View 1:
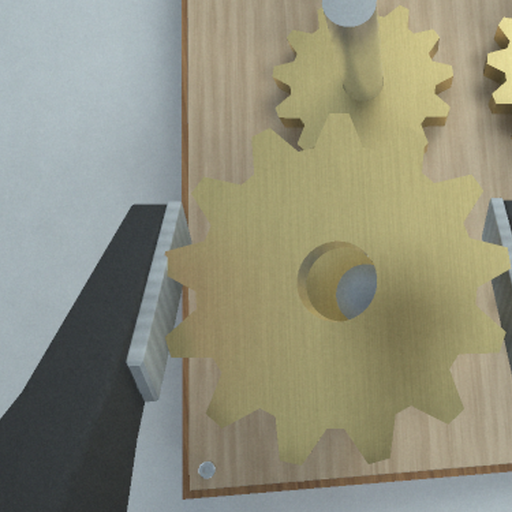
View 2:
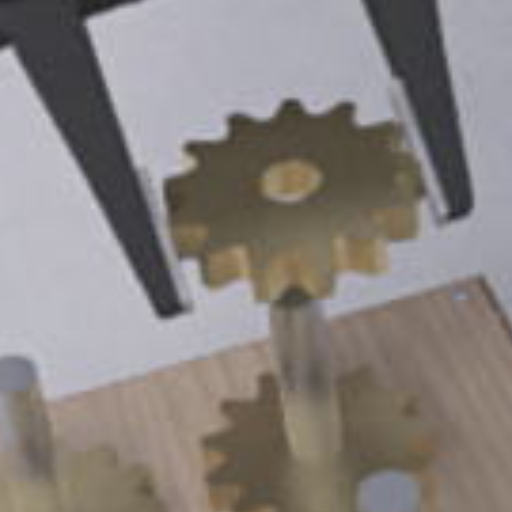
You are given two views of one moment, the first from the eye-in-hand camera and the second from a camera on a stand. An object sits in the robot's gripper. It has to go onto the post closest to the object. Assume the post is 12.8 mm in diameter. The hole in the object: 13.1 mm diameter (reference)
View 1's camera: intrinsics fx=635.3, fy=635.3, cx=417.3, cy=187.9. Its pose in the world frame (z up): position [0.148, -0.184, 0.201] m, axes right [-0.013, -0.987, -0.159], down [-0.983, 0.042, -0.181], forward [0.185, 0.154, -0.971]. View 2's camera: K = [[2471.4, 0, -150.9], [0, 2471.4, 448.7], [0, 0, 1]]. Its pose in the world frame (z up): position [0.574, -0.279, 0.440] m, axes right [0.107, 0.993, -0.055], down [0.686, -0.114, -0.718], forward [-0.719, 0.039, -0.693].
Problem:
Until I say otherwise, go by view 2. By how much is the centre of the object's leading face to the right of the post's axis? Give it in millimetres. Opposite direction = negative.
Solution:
2.9
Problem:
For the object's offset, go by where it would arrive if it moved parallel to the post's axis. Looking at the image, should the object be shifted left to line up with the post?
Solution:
Yes
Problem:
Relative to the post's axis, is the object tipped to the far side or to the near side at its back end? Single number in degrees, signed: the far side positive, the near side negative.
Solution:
0
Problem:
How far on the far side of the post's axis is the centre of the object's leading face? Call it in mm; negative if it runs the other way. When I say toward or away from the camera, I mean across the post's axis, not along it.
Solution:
-0.6
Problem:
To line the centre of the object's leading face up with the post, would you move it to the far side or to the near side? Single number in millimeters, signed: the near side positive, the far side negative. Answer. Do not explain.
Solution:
-0.6
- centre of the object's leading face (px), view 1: [343, 284]
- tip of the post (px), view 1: [366, 294]
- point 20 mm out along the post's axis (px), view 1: [359, 290]
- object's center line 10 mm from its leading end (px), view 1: [337, 281]
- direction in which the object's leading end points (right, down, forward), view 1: [-0.02, 0.20, 0.98]
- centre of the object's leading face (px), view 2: [294, 215]
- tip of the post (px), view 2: [292, 289]
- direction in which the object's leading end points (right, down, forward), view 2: [0.23, 0.68, 0.70]
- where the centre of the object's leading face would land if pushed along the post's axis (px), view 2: [305, 289]
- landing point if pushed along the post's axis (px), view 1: [353, 289]
